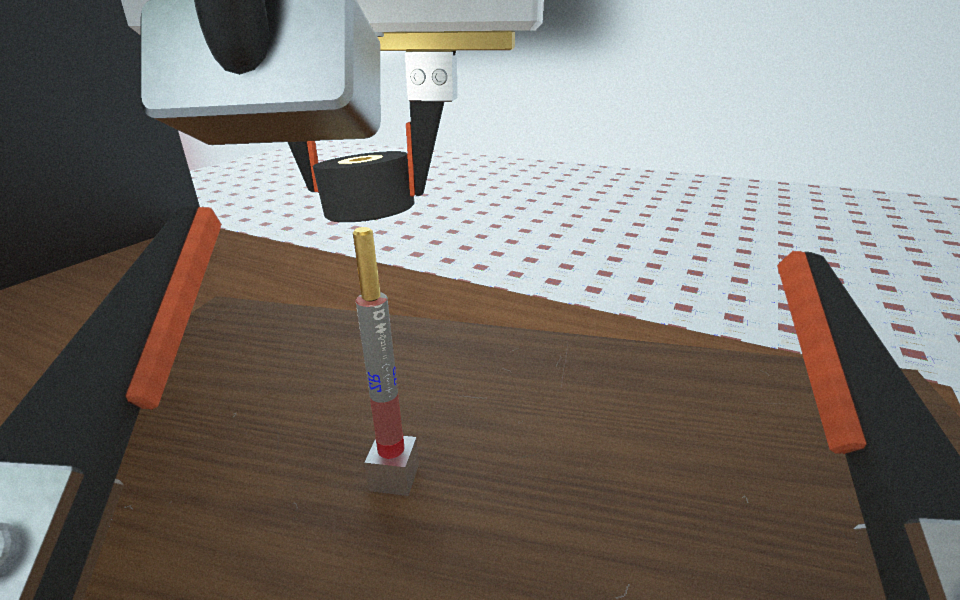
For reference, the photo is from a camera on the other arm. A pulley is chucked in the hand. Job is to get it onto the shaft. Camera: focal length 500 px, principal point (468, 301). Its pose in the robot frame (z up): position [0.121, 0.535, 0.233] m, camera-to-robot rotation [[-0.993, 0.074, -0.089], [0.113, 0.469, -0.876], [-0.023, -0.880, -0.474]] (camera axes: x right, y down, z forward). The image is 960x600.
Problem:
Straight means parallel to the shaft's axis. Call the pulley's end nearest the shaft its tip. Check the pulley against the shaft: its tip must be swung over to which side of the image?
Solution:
Left
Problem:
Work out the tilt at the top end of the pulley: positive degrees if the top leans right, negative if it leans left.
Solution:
-4°
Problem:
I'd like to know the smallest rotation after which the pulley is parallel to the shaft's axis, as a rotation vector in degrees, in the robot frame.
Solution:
[-4, -4, 0]
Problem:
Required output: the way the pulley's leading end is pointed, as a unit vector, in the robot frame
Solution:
[-0.08, 0.08, -0.99]
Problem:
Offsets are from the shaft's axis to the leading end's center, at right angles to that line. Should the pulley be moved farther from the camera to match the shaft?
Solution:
Yes
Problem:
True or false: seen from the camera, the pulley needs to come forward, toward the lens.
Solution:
False
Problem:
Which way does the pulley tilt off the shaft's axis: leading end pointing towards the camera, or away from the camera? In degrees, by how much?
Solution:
5° towards
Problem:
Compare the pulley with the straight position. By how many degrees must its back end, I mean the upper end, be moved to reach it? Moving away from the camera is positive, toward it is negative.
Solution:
-5°
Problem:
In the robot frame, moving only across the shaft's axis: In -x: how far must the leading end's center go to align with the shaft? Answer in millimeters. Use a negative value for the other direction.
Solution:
-5
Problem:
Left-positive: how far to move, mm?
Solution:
4 mm
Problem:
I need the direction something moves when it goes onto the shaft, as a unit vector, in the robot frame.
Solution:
[0.00, 0.00, -1.00]
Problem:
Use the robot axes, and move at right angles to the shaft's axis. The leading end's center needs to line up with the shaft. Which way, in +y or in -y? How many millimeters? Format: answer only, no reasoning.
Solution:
5 mm -y
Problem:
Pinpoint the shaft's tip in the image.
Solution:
(362, 229)
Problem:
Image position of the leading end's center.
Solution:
(370, 210)
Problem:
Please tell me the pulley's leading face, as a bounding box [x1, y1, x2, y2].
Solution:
[324, 199, 414, 223]
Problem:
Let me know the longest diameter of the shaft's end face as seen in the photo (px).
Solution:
15
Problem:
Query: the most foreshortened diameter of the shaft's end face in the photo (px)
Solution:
5
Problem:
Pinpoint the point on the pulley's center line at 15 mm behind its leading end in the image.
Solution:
(363, 175)
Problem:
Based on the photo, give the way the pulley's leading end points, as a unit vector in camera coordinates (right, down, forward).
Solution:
[0.11, 0.91, 0.41]
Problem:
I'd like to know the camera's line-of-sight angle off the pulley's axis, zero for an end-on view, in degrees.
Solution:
78
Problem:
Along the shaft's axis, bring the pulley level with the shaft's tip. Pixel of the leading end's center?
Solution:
(373, 233)
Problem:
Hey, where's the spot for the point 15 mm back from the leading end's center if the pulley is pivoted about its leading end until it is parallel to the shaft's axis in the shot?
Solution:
(366, 175)
